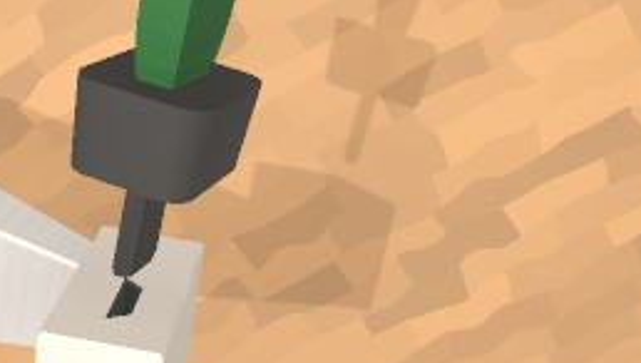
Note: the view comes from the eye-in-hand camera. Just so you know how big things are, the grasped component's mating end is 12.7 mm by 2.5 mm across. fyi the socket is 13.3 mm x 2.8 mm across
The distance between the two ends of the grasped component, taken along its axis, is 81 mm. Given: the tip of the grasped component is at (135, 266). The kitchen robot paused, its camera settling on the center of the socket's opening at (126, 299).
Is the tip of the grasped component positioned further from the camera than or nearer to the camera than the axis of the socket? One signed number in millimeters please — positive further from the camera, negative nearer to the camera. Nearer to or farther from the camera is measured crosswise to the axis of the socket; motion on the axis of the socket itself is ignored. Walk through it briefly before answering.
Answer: Tip at (135, 266), socket at (126, 299)
Gap along the axis ≈ 6.6 mm
Pushed straight in, it lands at (131, 303)
Its miss has a component of 4.2 px nearer to the camera
Scale that way ≈ 2.94 px/mm
Offset = 4.2 / 2.94 = 1.4 mm
Answer: -1.4

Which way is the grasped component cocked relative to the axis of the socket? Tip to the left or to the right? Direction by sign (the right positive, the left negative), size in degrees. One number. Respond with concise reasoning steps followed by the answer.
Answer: Tip at (135, 266)
30 mm back along its center line: (171, 85)
If it were straight, that would be at (157, 82)
The difference has a component of 14.2 px to the right
At about 6.97 px/mm, that's 14.2 / 6.97 = 2.0 mm
Its back end leans asin(2.0 / 30) = 4° that way, so its tip points to the left
Answer: -4

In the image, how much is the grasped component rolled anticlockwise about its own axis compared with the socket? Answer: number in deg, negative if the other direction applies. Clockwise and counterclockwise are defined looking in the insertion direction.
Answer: -15
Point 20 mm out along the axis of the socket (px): (139, 183)
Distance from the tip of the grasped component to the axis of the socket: 1.6 mm
